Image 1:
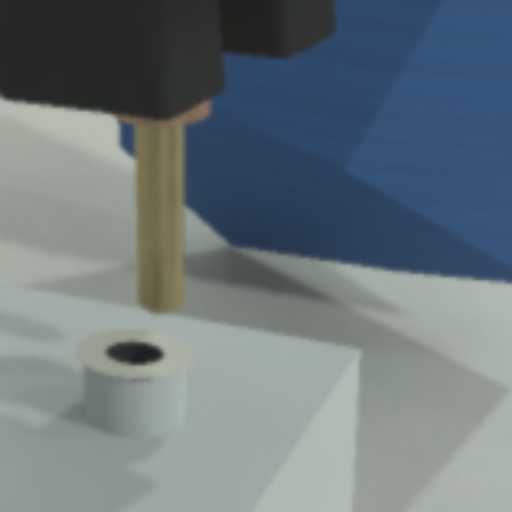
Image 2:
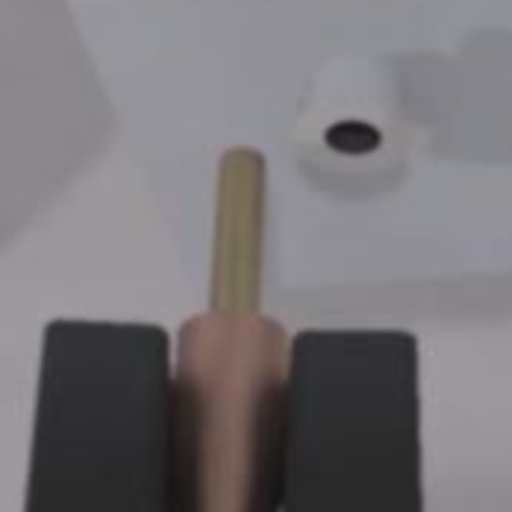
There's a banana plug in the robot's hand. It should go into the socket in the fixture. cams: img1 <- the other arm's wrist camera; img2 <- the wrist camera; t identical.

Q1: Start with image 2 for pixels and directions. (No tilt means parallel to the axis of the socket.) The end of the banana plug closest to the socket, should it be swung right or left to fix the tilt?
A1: It should be swung right.
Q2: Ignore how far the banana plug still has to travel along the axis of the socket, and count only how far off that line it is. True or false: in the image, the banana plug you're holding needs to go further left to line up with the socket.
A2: False
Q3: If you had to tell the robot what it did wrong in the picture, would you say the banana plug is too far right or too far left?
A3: I'd say it's too far left.
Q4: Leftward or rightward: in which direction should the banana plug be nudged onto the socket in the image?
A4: Rightward
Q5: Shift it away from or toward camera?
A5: Toward
